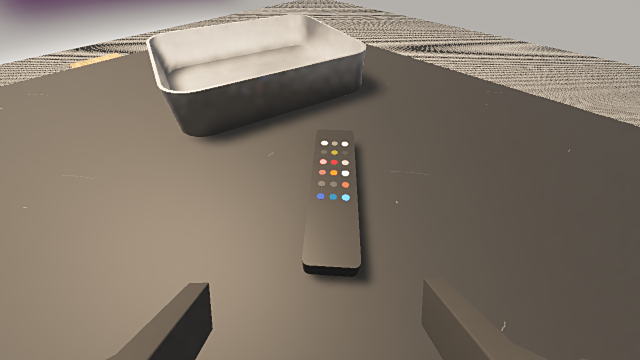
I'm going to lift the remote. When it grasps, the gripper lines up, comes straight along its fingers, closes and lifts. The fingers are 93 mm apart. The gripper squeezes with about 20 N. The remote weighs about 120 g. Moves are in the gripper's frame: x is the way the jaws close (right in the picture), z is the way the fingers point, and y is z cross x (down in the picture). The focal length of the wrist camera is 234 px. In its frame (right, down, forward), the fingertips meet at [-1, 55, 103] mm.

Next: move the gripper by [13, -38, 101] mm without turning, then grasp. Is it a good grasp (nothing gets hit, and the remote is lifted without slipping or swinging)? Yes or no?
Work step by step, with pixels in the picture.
Open fingertips: [276, 183] and [385, 182]
Their height above the table: 46 mm
Way in: clear.
Between the pads: nothing. They close 25 mm to the side of it.
Answer: No

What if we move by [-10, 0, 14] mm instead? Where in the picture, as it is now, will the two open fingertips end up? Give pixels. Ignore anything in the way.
[202, 287] and [389, 283]

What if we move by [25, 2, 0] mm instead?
[267, 308] and [476, 303]

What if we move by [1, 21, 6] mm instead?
[220, 338] and [415, 333]

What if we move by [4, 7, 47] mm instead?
[250, 267] and [395, 264]

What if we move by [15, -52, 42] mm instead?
[261, 176] and [418, 174]

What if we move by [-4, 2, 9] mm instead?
[211, 298] and [405, 293]

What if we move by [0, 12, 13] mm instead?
[224, 312] and [409, 307]
